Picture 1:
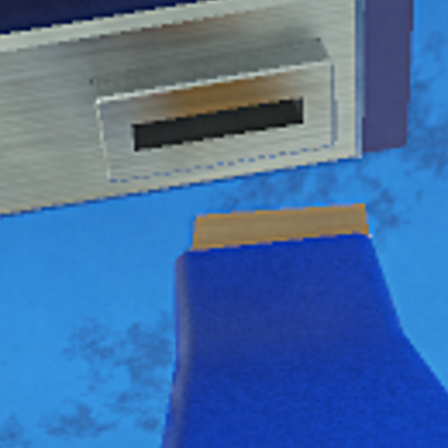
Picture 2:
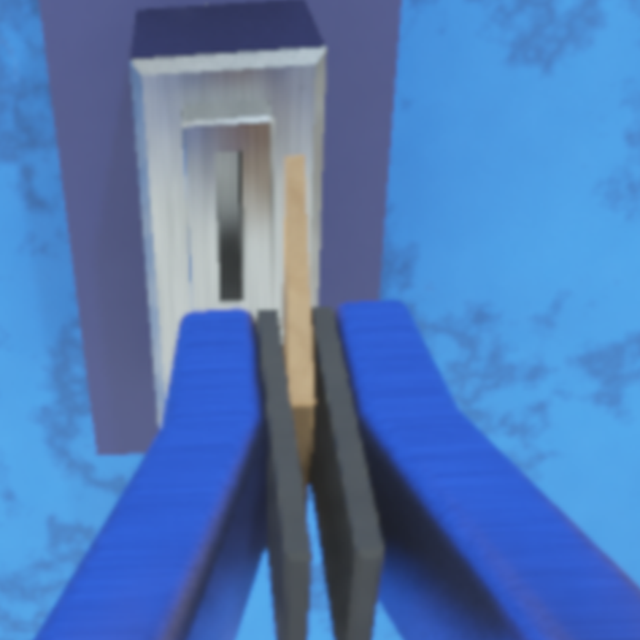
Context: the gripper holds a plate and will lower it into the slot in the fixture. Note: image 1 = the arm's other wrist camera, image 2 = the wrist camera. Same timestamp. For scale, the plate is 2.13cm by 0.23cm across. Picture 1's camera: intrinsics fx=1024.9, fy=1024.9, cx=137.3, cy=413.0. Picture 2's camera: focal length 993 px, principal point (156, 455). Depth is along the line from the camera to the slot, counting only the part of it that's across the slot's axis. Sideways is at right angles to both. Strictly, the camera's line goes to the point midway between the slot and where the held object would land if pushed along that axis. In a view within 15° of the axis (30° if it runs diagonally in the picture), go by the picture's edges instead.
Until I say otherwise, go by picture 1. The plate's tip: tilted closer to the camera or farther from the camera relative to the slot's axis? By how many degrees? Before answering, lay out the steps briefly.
Tip at (279, 216)
10 mm back along its center line: (279, 255)
If it were straight, that would be at (295, 259)
The difference has a component of 8.0 px closer to the camera
At about 6.76 px/mm, that's 8.0 / 6.76 = 1.2 mm
Its tail end leans asin(1.2 / 10) = 7° that way, so its tip points farther from the camera
So: 7° farther

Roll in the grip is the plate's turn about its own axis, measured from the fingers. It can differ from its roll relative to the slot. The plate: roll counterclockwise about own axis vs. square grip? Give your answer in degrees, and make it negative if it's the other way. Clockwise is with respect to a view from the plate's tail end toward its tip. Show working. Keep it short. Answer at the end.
Across its tip, its midline runs from (197, 222) to (364, 210)
Square in the fingers, that would run from (197, 222) to (364, 211)
So it's rolled about 0°
So: 0

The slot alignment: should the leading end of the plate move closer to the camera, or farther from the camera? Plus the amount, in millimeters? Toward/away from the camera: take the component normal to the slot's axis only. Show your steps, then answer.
Picture 1: tip at (279, 216), slot at (218, 124)
Picture 2: tip at (293, 228), slot at (230, 230)
Let g be the gap along the axis, d the offset away from picture 1's camera, and s the offset to the right in picture 1
s ≈ 3.6 mm
In picture 1 it looks 13.4 mm out along the axis: 0.46 g + 0.89 d - 0.02 s = 13.4
In picture 2 it looks 8.0 mm across the axis (right is positive): 0.99 d - 0.15 s = 8.0
Solving: g = 12.6 mm, d = 8.6 mm
So: 8.6 mm closer

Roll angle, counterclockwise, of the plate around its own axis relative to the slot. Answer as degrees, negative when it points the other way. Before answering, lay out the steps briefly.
Across its tip, its midline runs from (197, 222) to (364, 210)
Matched to the slot, that would run from (197, 222) to (364, 211)
So it's rolled about 0°
So: 0

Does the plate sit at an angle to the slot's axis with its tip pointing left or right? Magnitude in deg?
9° right

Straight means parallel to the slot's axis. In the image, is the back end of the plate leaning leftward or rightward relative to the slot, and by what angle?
Leftward, 9°
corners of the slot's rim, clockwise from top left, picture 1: (131, 125), (303, 96), (304, 123), (135, 151)
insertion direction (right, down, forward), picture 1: [-0.09, -0.66, 0.74]
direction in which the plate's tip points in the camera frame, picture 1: [0.11, -0.62, 0.78]
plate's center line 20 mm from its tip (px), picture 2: (295, 330)
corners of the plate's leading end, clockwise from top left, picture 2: (285, 154), (304, 154), (299, 294), (282, 294)
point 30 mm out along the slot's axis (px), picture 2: (241, 337)
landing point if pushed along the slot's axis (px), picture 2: (284, 190)
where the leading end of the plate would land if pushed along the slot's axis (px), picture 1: (262, 168)

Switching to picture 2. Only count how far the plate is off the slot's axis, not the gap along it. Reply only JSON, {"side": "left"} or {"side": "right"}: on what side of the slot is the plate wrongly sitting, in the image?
{"side": "right"}

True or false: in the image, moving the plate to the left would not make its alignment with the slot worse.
True

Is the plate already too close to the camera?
Yes

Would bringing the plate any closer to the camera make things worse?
Yes
